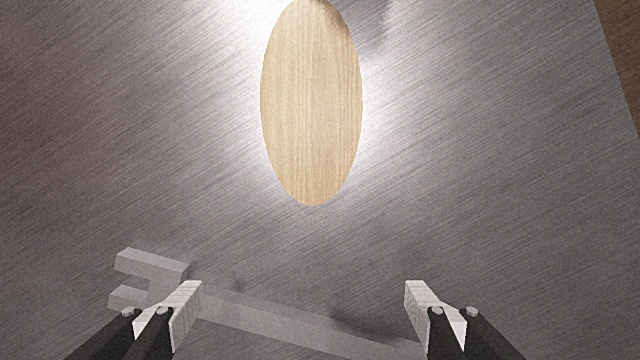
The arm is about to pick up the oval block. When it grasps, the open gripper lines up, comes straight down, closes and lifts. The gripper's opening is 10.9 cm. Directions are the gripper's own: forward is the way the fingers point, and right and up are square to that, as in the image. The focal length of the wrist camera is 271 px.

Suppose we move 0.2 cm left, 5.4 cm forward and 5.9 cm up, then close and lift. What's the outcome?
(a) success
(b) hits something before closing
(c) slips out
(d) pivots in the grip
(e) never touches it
a

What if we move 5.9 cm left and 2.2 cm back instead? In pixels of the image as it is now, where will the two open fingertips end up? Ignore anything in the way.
(56, 323) and (291, 323)

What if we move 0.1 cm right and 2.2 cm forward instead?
(220, 271) and (396, 271)
